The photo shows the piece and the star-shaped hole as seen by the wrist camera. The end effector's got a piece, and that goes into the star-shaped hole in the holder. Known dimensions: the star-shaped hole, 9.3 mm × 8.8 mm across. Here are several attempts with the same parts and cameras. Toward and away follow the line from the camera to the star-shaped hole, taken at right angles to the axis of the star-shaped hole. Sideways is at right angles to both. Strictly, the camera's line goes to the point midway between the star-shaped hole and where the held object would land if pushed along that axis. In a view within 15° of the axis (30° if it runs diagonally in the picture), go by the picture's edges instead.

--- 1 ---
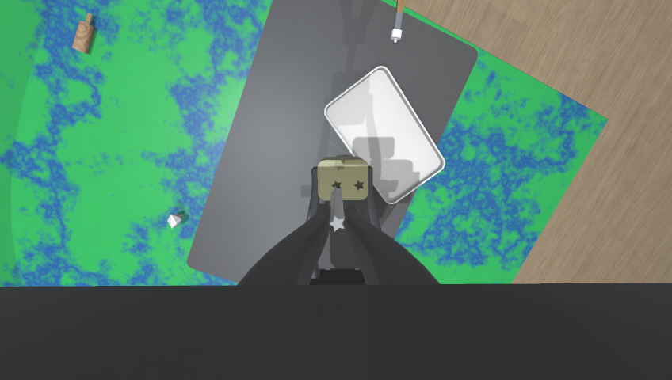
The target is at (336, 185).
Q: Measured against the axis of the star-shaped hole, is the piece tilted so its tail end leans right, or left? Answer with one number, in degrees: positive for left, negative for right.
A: 0
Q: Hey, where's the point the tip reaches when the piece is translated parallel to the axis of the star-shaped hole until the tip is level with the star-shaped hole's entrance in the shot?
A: (336, 185)

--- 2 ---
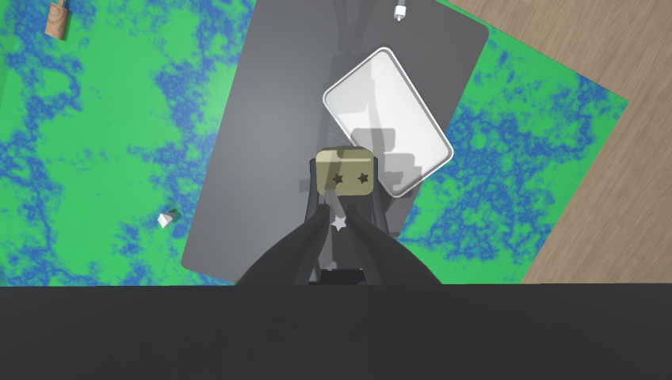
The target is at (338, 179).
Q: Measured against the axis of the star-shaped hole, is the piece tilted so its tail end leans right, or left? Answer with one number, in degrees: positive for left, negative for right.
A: -5
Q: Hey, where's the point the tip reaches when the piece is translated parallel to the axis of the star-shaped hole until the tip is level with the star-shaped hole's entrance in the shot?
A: (329, 191)

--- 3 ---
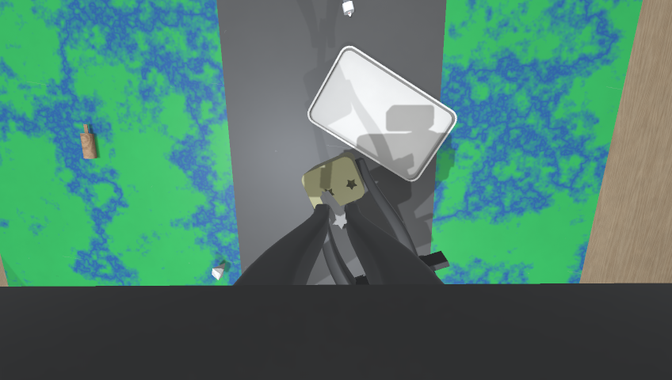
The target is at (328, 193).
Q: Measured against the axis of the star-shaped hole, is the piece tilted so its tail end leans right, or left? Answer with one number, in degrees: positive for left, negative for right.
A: -9
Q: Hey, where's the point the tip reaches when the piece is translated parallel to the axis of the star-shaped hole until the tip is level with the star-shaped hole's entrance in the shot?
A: (326, 192)
